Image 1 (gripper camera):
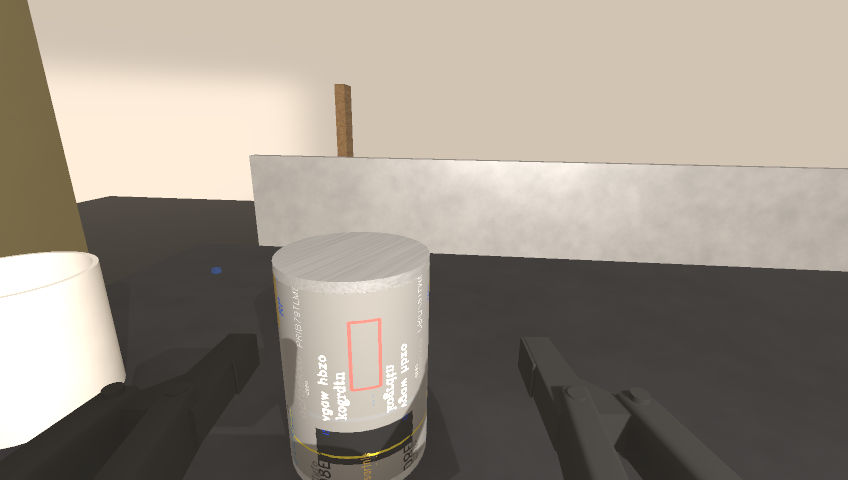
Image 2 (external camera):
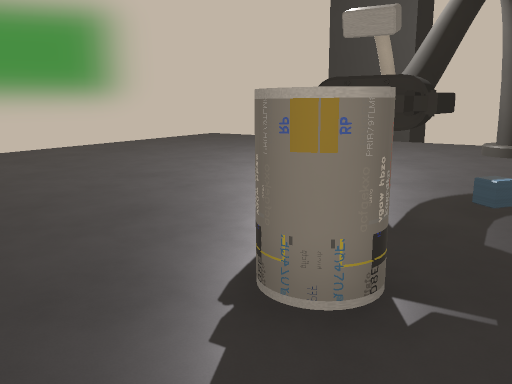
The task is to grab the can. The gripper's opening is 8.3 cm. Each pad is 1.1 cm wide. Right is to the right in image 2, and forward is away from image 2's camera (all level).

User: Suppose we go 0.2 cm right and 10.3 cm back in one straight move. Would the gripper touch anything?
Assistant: Yes.
